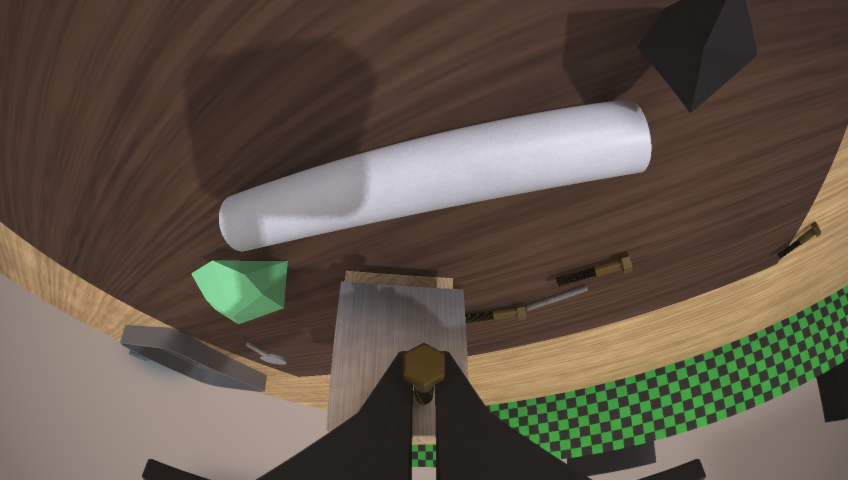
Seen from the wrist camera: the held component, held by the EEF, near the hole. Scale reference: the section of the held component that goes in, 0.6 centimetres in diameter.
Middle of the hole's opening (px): (421, 396)
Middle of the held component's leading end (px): (424, 396)
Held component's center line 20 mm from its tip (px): (424, 382)
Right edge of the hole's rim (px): (431, 396)
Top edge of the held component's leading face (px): (424, 388)
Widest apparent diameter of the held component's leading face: 18 px
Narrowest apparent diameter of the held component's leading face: 16 px
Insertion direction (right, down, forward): [-0.14, 0.57, 0.81]
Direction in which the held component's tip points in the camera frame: [0.00, 0.60, 0.80]
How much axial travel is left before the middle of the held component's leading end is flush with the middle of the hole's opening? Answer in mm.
Unclear from nearly end-on: about 4 to 17 mm. A look from the side would help.
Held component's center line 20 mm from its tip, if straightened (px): (433, 385)
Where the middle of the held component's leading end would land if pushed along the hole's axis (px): (421, 399)
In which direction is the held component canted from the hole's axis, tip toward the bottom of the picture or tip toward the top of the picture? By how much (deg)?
2 degrees down
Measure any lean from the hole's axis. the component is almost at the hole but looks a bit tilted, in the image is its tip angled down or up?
its tip is angled down.
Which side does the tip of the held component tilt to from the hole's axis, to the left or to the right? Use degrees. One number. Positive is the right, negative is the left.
8
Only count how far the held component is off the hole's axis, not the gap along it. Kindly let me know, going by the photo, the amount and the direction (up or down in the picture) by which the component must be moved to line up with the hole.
Up, 1.1 mm
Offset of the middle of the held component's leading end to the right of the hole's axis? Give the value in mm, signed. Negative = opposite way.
0.0
